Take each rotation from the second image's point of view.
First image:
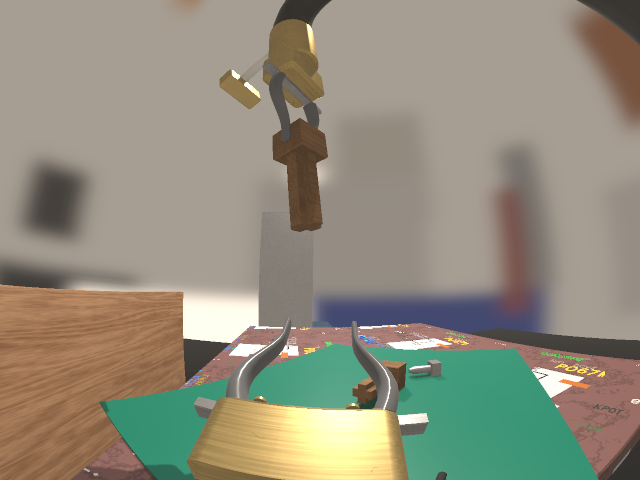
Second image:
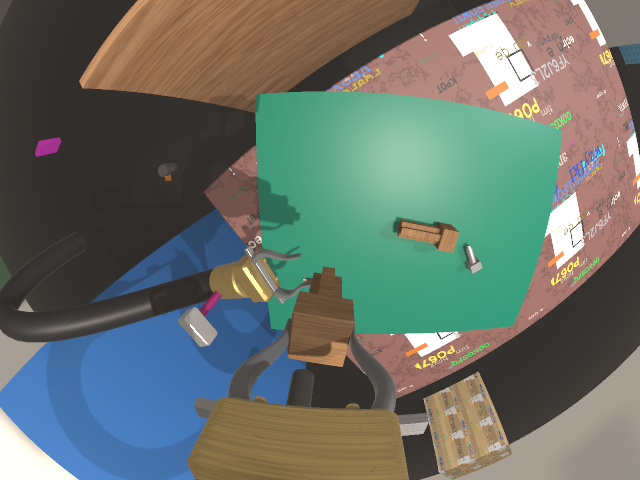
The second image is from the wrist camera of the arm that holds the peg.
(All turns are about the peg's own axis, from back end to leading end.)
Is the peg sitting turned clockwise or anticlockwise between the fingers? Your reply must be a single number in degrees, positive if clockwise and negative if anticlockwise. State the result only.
8.4

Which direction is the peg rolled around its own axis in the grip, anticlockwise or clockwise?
Clockwise
